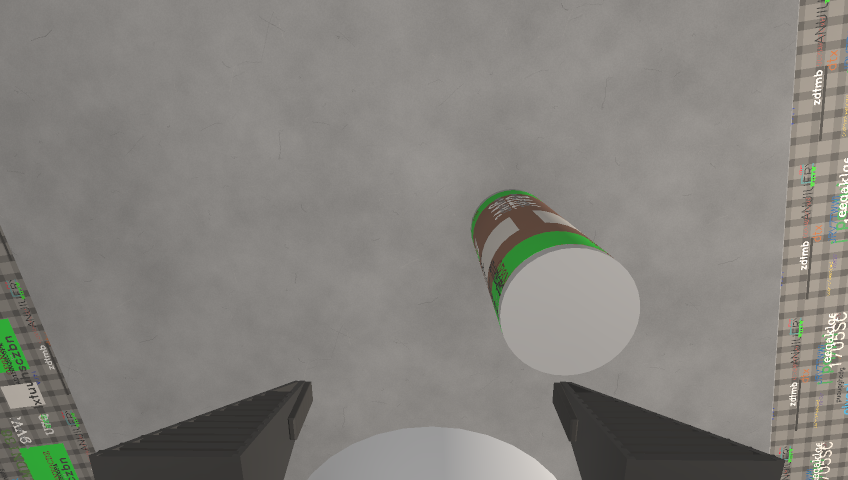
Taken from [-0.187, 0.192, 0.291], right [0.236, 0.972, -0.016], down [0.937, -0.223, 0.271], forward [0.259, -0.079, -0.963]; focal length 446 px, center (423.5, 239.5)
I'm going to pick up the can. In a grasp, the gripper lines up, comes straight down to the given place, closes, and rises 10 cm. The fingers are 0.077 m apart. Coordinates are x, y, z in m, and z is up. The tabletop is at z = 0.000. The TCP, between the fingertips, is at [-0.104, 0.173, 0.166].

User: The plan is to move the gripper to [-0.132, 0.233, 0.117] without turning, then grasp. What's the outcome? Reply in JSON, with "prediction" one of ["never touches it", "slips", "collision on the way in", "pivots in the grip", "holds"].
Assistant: {"prediction": "slips"}
